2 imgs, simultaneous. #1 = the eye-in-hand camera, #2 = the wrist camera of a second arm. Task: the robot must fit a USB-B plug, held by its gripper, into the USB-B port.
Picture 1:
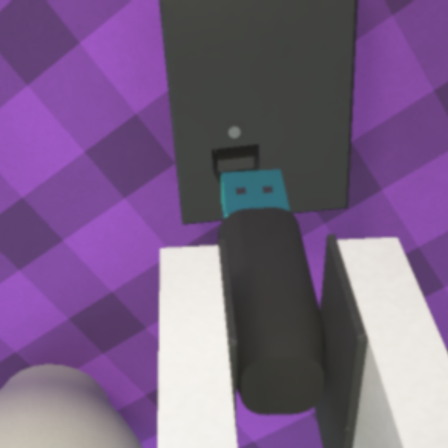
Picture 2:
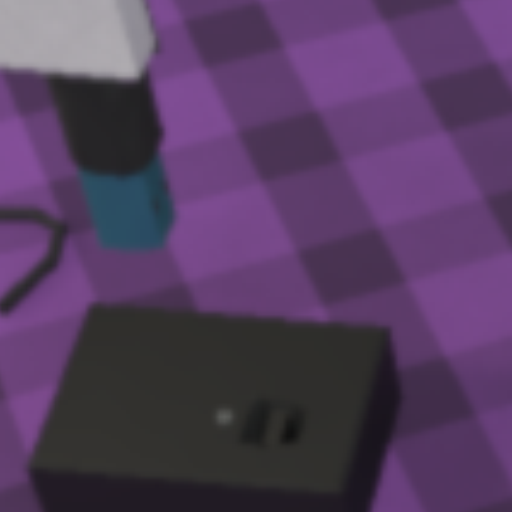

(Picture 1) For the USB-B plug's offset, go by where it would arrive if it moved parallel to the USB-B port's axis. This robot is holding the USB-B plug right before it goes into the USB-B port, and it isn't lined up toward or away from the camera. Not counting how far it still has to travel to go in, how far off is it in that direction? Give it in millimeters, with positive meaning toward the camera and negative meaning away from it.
+10.9 mm
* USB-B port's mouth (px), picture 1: (236, 166)
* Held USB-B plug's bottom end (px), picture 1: (250, 193)
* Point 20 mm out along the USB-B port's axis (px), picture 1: (244, 224)
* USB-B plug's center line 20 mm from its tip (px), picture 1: (263, 274)
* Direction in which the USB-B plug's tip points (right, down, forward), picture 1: [0.04, -0.65, 0.76]
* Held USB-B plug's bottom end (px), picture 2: (141, 230)
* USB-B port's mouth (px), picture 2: (274, 422)
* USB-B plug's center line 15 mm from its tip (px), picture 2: (112, 127)
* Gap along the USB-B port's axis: 0.0301 m
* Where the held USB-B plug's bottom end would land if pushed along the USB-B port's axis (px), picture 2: (192, 413)
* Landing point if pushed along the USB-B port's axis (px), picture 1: (235, 106)
